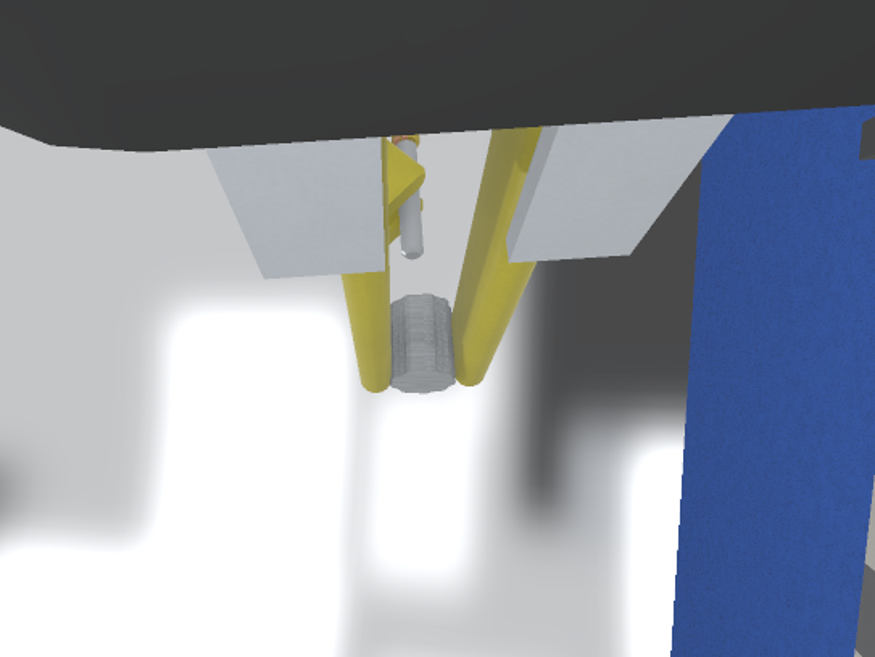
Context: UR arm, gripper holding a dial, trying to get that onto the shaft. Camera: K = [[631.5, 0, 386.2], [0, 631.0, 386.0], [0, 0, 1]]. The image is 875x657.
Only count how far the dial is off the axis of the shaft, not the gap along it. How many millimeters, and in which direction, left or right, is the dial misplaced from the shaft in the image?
1.0 mm, right

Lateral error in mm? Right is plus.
1.0 mm

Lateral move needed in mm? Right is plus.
-1.0 mm
